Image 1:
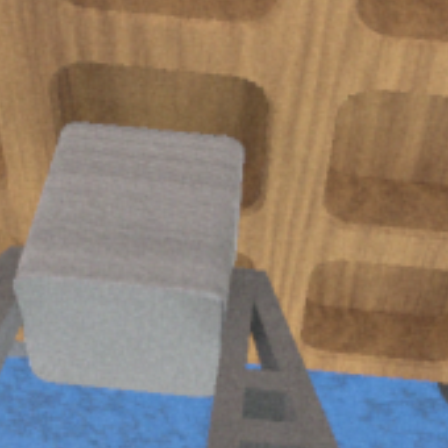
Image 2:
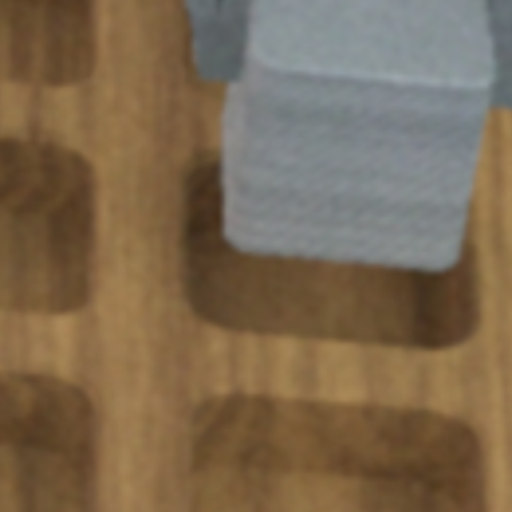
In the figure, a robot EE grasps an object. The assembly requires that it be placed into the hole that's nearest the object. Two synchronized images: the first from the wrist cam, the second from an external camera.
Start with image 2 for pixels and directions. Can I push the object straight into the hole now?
Yes. It's lined up and straight, so guide it straight in.

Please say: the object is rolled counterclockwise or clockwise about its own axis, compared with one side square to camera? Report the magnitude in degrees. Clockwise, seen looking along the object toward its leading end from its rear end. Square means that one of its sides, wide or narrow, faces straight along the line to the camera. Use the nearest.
counterclockwise, 8°
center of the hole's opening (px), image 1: (162, 146)
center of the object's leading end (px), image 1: (154, 186)
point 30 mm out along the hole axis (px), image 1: (128, 312)
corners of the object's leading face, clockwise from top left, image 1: (63, 120), (242, 137), (235, 244), (77, 228)
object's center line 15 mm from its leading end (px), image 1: (137, 269)
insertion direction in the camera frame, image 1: [0.07, -0.67, 0.74]
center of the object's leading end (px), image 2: (338, 191)
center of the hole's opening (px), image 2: (328, 246)
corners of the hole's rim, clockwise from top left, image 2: (186, 148), (461, 174), (475, 348), (189, 322)
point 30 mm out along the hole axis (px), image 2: (366, 36)
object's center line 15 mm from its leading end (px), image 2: (357, 86)
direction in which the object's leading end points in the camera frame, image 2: [-0.14, 0.77, 0.62]
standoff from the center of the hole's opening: 8 mm
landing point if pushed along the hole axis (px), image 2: (328, 246)
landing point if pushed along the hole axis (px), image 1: (162, 146)
